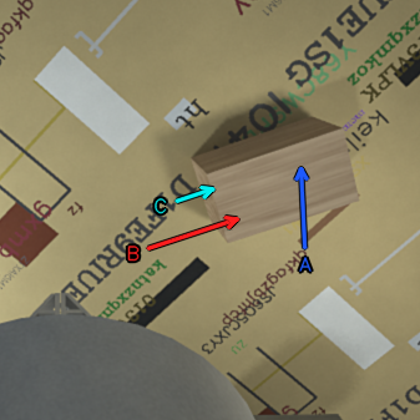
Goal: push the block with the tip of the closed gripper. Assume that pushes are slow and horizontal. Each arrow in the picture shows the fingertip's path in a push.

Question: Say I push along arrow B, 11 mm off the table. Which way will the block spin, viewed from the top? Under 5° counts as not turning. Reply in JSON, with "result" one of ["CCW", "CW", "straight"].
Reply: {"result": "CCW"}
